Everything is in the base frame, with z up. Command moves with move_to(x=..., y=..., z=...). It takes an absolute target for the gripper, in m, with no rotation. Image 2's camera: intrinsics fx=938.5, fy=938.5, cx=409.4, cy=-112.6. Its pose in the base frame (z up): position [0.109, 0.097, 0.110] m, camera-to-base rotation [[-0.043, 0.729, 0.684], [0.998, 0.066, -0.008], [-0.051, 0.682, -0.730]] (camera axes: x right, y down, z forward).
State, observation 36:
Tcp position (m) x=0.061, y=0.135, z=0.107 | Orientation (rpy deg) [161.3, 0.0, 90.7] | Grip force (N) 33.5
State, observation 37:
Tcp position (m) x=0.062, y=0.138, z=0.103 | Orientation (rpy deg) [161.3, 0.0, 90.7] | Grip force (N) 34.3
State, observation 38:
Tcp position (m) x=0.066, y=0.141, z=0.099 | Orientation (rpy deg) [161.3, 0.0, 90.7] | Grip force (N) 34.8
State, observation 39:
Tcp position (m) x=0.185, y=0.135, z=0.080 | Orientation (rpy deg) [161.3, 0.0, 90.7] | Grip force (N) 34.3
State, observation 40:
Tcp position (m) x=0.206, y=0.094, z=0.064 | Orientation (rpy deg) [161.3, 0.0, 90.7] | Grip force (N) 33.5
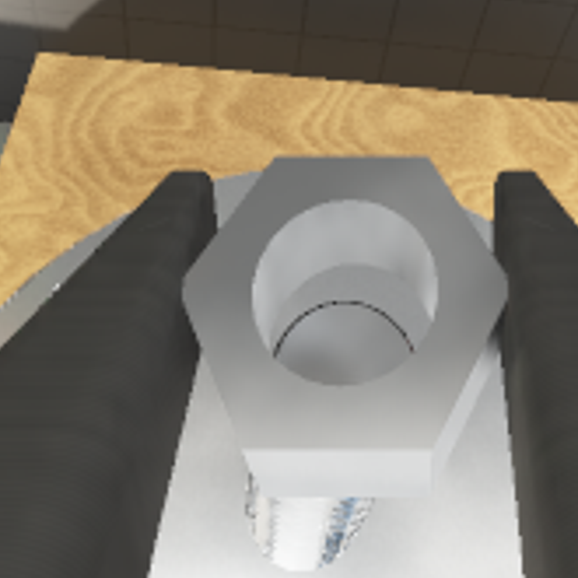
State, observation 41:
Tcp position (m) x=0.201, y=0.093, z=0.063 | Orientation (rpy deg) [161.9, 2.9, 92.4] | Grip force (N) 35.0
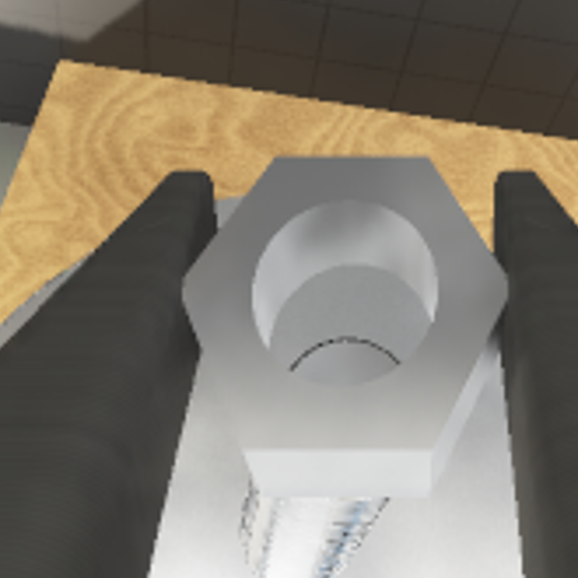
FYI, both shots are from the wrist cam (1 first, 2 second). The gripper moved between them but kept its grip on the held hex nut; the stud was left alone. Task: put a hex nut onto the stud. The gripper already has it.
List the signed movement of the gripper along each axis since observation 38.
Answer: x=0.135, y=-0.048, z=-0.036
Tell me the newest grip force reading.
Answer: 35.0 N
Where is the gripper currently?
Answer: x=0.201, y=0.093, z=0.063
